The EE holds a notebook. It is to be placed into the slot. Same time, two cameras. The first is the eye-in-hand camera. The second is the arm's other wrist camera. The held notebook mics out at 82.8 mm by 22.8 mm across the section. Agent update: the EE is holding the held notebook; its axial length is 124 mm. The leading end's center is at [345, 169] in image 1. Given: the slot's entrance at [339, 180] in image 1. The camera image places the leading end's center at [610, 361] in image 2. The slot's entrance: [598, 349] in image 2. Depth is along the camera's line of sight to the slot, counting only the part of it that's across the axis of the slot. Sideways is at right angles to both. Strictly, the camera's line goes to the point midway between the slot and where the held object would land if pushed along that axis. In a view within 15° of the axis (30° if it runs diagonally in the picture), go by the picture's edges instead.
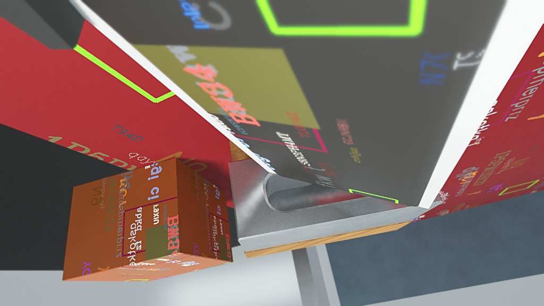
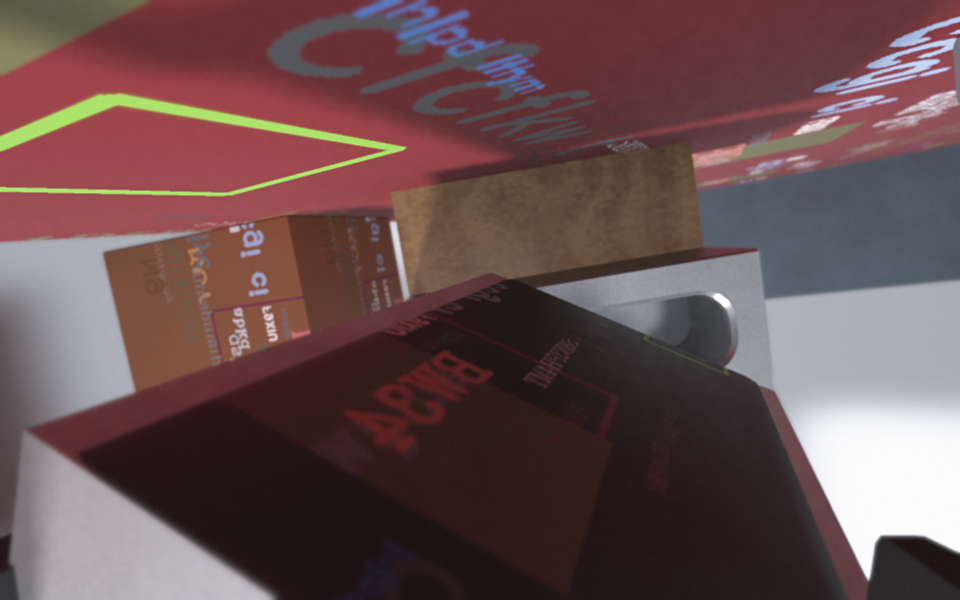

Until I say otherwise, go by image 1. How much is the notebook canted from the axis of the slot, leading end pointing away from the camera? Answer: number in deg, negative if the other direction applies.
+14

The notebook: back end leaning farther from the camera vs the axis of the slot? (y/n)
no

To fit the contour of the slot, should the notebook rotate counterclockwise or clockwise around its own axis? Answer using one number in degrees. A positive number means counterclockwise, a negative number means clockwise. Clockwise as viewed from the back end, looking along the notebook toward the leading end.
+30

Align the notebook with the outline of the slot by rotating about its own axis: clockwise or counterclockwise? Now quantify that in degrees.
counterclockwise, 30°

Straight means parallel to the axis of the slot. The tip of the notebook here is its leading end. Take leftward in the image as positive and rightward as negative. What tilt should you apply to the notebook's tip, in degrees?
15°

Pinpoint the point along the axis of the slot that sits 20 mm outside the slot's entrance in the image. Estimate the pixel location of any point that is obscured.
[346, 165]

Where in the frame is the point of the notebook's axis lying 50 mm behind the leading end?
[327, 128]

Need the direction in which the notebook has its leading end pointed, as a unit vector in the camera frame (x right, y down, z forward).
[0.35, 0.35, 0.87]

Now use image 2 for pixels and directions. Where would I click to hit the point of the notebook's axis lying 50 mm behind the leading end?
[579, 427]

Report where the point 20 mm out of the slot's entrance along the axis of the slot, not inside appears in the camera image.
[613, 364]

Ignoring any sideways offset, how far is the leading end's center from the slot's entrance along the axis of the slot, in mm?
15.9 mm

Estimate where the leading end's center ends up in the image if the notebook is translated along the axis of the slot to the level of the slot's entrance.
[598, 350]

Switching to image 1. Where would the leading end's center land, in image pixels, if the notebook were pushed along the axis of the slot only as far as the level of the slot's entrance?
[339, 180]

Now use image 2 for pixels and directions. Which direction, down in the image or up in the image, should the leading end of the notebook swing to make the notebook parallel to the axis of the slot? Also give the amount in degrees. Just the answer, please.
down, 4°
